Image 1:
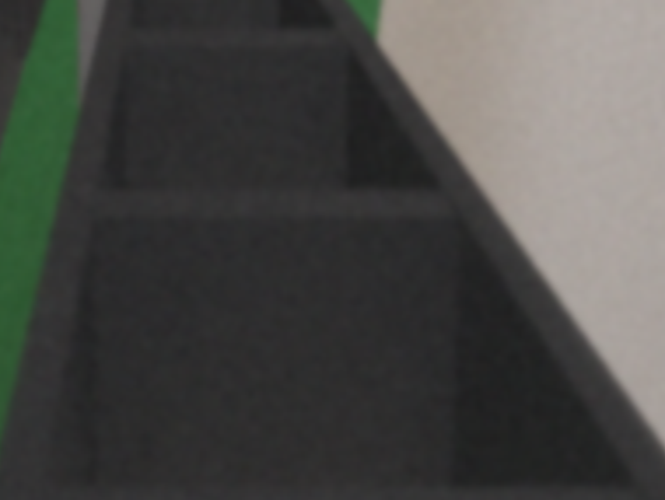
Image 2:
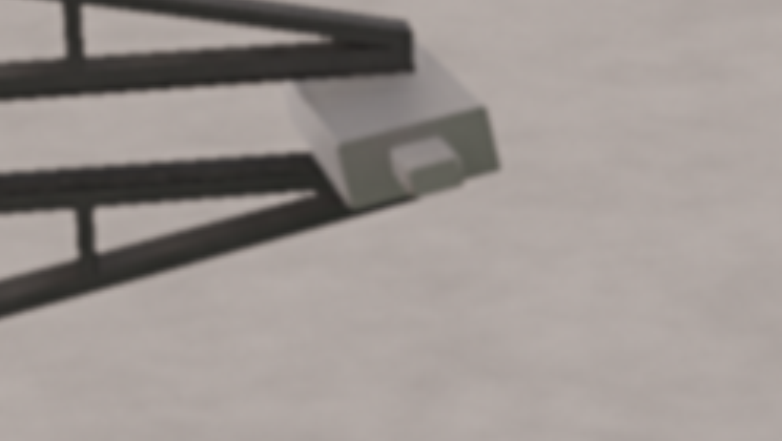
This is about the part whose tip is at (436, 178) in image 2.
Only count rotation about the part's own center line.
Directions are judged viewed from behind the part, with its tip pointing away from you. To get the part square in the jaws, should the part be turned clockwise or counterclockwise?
counterclockwise
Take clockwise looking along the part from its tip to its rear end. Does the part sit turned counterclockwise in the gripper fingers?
yes
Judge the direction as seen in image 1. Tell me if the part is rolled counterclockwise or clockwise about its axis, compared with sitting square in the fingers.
clockwise
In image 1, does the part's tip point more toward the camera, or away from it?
away
